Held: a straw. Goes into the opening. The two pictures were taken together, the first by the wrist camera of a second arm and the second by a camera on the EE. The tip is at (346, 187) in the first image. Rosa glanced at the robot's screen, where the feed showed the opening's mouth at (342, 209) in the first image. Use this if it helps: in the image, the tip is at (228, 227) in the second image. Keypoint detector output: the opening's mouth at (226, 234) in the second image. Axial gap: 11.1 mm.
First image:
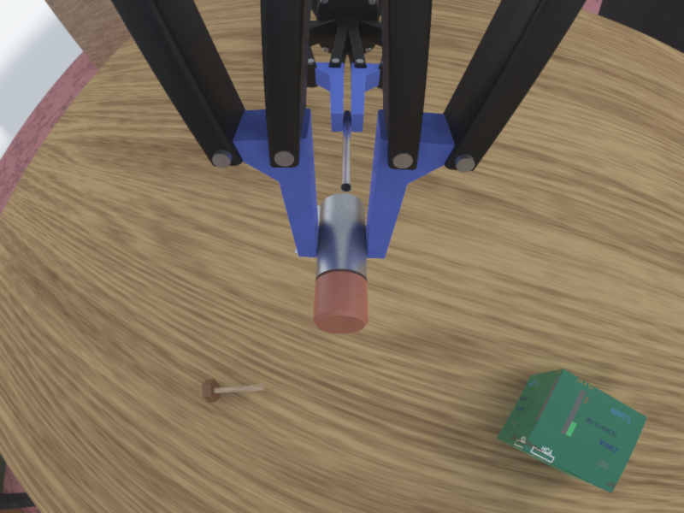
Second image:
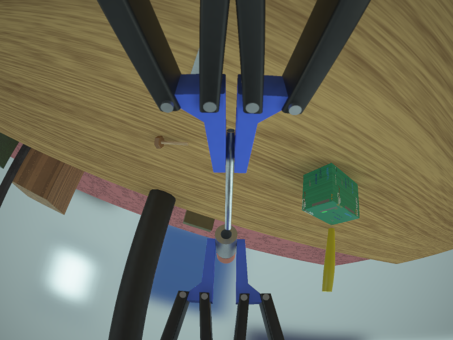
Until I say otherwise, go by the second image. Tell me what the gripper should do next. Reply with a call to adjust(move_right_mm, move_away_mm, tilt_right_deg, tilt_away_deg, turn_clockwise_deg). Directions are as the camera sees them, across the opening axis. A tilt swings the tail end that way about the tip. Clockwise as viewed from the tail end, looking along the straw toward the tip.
adjust(-1.2, 0.3, 0, -10, 0)
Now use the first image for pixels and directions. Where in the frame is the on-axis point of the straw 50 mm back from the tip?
(346, 132)
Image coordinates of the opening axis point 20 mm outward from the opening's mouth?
(343, 172)
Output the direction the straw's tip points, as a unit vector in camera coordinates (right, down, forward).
[-0.02, 0.72, -0.69]
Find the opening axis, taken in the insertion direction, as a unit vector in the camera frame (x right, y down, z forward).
[-0.02, 0.83, -0.55]
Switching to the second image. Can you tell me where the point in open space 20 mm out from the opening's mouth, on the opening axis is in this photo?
(226, 221)
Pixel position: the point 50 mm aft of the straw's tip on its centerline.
(229, 171)
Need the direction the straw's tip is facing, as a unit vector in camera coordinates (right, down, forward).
[-0.01, 0.79, 0.61]
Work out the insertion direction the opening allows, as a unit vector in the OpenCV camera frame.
[0.00, 0.67, 0.75]
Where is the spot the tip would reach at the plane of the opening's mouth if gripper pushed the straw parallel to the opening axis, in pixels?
(227, 234)
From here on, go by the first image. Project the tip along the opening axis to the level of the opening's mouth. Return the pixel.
(346, 208)
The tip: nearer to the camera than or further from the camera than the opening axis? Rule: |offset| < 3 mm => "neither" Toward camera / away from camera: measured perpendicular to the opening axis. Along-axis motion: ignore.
neither
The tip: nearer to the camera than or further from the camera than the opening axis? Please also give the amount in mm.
nearer, 0.2 mm
